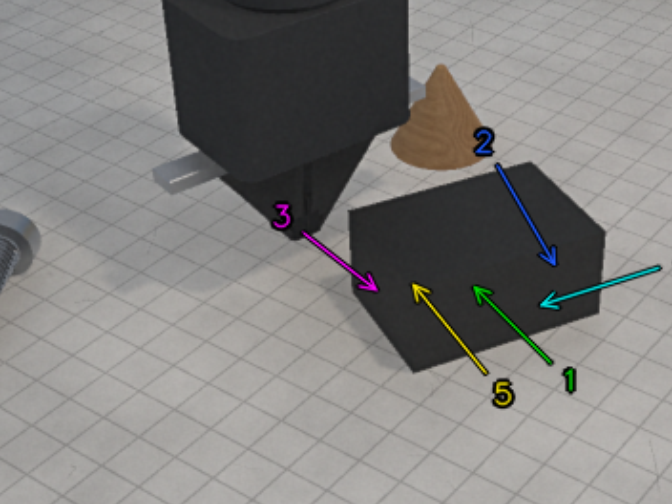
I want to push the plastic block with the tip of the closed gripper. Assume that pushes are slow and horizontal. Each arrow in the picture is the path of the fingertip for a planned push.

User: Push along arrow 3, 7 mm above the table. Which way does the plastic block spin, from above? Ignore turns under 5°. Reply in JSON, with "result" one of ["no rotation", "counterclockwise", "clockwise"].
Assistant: {"result": "counterclockwise"}
